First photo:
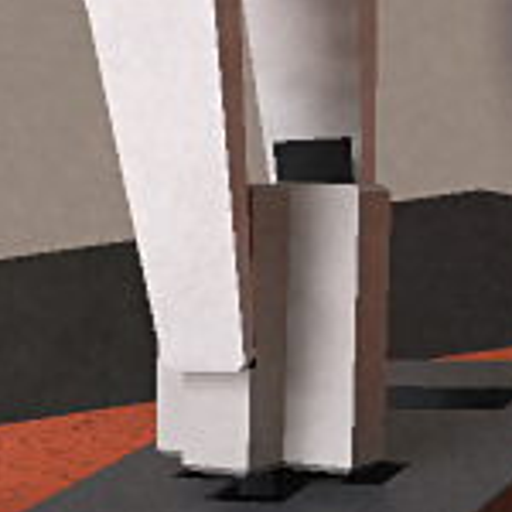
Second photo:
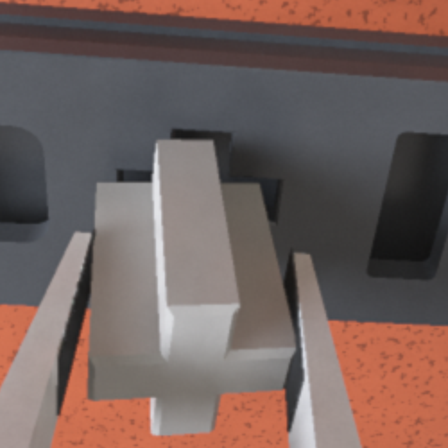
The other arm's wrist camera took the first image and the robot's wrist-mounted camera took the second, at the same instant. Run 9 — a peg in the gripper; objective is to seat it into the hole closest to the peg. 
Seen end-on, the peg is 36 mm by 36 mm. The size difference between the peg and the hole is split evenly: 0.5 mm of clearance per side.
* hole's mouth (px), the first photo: (290, 470)
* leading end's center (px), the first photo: (268, 461)
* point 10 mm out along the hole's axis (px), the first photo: (284, 412)
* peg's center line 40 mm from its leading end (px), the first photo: (273, 218)
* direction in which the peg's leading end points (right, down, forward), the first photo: [-0.01, 0.99, 0.12]
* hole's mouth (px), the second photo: (199, 198)
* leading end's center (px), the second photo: (177, 199)
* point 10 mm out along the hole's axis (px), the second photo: (196, 227)
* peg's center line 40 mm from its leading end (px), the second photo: (190, 350)
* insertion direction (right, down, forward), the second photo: [-0.02, -0.50, 0.87]
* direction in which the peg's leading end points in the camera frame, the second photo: [-0.16, -0.55, 0.82]
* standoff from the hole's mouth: 2.8 mm
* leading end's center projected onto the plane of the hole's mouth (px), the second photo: (178, 191)
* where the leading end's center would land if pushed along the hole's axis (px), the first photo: (269, 477)
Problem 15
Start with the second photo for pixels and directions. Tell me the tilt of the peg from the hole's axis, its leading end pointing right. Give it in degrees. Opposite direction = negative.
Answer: -8
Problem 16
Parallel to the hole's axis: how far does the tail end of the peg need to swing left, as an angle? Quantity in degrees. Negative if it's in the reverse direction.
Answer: 8
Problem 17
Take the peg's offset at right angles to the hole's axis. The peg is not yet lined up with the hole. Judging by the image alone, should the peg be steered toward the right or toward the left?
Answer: Toward the right
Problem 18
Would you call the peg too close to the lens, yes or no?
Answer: Yes
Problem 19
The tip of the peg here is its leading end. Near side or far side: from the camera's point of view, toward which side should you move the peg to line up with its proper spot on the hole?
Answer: Far side
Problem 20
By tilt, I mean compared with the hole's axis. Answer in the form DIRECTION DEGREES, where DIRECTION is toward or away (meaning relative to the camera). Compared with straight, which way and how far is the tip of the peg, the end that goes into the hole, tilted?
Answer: toward 3
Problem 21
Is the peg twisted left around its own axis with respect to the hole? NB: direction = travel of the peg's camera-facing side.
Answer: no
